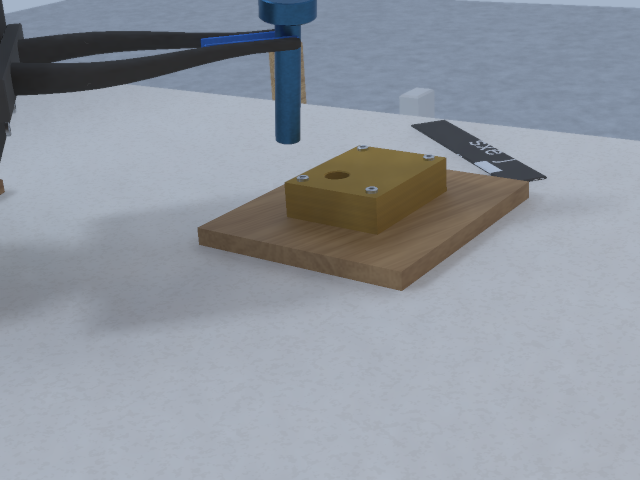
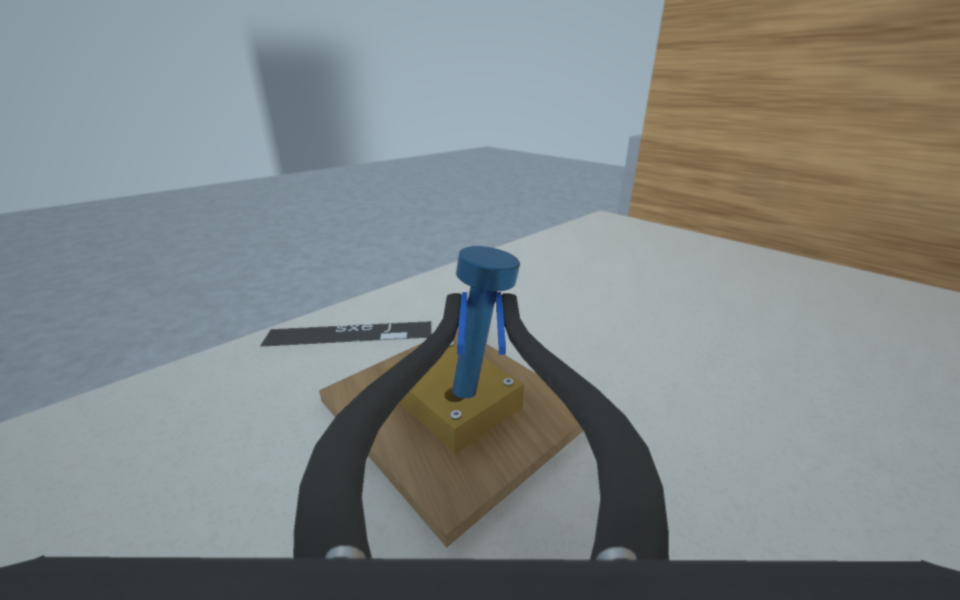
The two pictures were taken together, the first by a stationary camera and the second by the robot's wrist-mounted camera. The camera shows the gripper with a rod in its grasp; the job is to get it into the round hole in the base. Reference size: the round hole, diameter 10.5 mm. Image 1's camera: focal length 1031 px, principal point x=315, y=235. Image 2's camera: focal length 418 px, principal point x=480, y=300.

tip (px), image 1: x=287, y=139
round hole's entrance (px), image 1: x=337, y=174

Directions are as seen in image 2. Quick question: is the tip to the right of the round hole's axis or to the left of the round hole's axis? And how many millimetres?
right, 4.1 mm
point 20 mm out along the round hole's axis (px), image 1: x=334, y=128

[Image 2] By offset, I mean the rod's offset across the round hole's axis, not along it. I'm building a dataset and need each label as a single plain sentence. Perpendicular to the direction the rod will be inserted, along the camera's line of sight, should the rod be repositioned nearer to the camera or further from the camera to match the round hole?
It should be repositioned further from the camera.
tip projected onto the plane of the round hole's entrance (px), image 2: x=465, y=425
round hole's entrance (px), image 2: x=455, y=394
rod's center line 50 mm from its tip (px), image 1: x=287, y=19
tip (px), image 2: x=464, y=390
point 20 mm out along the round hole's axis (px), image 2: x=454, y=360
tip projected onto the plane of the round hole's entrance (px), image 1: x=291, y=185

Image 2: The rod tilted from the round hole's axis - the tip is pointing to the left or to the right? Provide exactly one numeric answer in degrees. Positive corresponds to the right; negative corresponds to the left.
-9.7

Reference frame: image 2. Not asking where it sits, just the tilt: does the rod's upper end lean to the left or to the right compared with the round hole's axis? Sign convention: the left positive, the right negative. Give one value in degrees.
-9.7

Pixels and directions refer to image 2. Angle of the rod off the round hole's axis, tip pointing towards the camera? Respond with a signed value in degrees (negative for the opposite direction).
1.5

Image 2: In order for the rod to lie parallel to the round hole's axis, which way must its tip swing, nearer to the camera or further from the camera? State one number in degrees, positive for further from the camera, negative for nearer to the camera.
1.5
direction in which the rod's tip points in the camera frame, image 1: [-0.01, 0.86, 0.51]
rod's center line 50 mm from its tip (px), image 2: x=485, y=281
